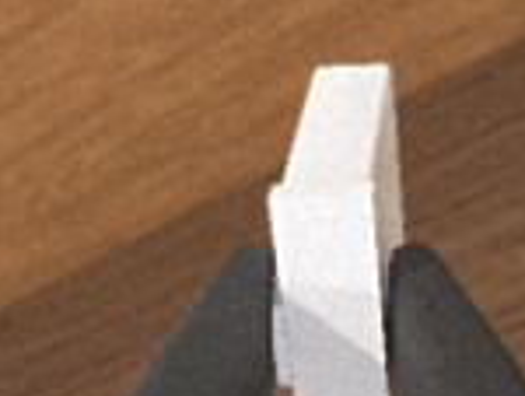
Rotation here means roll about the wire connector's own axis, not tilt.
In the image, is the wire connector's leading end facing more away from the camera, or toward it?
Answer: away
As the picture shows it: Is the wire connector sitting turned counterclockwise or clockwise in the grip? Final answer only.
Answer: counterclockwise
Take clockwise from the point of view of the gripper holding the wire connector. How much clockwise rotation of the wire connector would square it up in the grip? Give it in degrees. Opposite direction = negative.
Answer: 5
